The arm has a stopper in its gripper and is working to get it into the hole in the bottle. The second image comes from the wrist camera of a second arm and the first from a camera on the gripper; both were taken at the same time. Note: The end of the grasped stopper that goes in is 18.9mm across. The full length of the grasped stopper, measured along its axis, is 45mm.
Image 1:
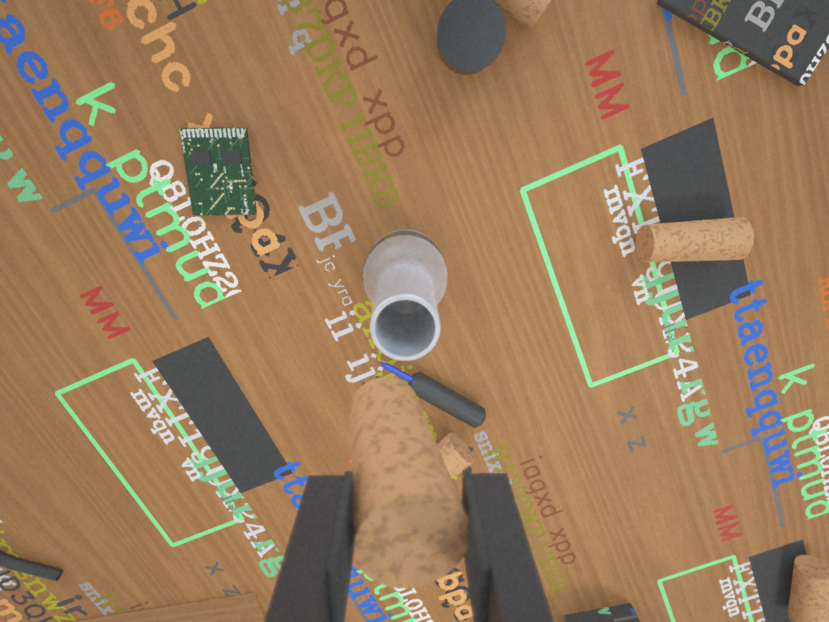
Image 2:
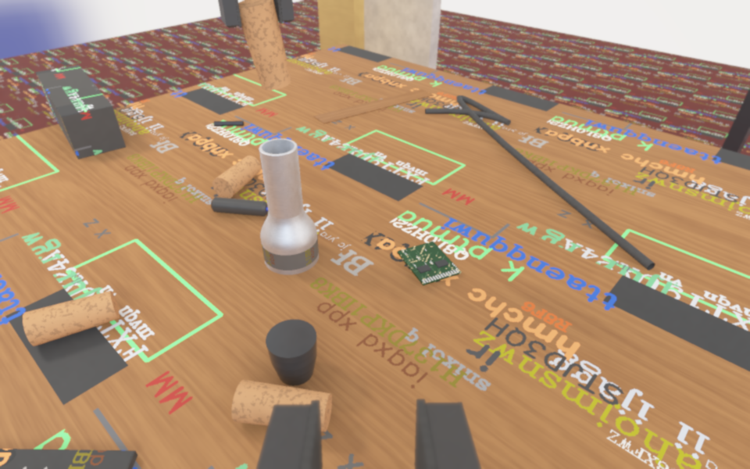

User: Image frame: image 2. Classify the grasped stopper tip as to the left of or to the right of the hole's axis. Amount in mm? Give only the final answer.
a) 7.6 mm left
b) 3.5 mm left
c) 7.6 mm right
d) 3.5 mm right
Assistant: d
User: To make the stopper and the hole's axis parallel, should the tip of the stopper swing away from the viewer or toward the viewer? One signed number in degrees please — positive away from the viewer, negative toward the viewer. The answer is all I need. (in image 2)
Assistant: -1
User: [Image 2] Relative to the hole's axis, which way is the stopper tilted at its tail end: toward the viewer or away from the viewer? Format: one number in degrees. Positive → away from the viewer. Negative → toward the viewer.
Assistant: -1
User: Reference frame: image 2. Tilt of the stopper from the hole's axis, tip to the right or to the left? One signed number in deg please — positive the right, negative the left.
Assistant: 9
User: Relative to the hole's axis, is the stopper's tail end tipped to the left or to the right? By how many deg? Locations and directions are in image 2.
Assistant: Left, 9°
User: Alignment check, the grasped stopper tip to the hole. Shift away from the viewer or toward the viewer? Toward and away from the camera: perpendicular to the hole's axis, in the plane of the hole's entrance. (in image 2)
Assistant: Toward
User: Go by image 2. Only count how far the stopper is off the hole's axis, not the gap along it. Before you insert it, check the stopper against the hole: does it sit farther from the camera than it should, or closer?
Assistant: Farther
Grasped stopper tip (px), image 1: [384, 407]
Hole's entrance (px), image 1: [405, 328]
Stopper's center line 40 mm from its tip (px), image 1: [409, 521]
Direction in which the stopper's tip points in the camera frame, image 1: [-0.17, -0.32, 0.93]
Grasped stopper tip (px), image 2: [276, 83]
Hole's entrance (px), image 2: [278, 146]
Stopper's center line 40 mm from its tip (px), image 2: [256, 11]
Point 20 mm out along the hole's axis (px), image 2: [274, 115]
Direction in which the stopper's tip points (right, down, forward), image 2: [0.14, 0.76, 0.63]
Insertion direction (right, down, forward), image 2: [-0.01, 0.80, 0.59]
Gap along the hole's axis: 35.3 mm
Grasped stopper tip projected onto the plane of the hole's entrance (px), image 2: [283, 139]
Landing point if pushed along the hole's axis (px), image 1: [389, 353]
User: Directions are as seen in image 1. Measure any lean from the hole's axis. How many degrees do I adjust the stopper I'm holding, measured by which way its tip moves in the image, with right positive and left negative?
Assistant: 9°
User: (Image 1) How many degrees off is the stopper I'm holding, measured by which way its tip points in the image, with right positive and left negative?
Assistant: -9°
